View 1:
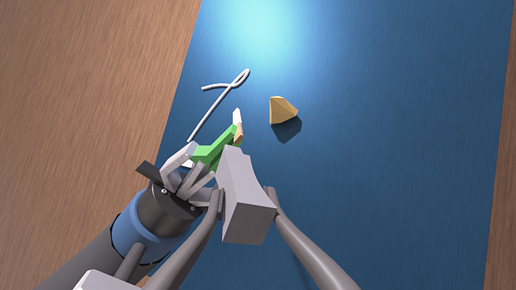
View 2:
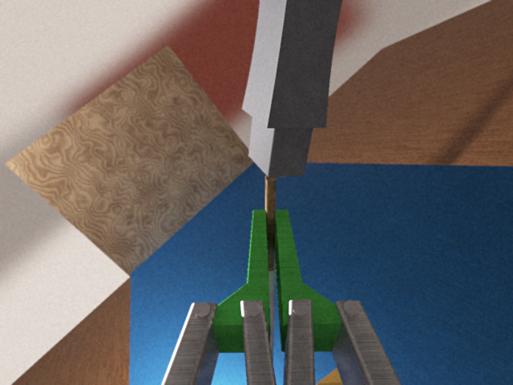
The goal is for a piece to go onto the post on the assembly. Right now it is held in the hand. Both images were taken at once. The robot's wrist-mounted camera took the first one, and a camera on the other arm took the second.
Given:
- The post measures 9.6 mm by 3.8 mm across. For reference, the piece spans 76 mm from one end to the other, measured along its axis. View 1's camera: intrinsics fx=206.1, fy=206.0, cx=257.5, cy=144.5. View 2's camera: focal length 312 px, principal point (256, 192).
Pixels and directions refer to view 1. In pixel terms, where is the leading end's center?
(229, 156)
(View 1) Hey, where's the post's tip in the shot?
(238, 140)
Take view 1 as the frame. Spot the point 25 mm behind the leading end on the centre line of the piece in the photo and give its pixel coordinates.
(234, 171)
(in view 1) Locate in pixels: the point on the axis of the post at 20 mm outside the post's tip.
(239, 148)
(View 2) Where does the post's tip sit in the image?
(270, 174)
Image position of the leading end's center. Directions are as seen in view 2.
(274, 165)
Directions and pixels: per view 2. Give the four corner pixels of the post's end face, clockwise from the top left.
(265, 169), (274, 169), (276, 180), (266, 180)
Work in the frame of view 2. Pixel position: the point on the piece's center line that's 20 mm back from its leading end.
(283, 105)
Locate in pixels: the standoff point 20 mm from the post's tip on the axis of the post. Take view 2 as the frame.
(271, 125)
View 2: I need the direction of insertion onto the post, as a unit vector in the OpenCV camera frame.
[0.01, 0.85, 0.52]
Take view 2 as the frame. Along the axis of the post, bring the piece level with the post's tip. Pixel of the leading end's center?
(274, 191)
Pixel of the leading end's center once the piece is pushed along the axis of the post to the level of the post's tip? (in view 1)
(229, 152)
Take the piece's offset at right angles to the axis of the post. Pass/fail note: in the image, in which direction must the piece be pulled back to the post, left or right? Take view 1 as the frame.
Right
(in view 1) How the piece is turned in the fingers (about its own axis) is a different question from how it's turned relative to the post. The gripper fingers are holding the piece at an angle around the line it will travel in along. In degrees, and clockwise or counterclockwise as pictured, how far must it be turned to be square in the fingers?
21 degrees, counterclockwise
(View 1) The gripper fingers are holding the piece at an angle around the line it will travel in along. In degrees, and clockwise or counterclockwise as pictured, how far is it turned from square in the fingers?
21 degrees, clockwise
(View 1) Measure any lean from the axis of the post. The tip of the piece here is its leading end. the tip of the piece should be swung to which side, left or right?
right
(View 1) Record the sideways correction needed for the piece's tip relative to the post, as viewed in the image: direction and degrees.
Right, 8°
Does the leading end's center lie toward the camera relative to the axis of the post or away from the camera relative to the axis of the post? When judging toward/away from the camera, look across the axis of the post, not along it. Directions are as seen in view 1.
away
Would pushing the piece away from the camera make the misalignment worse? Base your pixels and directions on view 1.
Yes
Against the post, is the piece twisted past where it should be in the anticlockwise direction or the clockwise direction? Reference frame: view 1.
anticlockwise
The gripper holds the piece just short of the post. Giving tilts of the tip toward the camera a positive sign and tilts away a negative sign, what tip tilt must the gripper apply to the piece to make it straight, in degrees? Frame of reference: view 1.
-2°
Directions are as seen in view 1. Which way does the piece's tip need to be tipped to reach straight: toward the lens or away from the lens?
Away from the lens, by 2°.
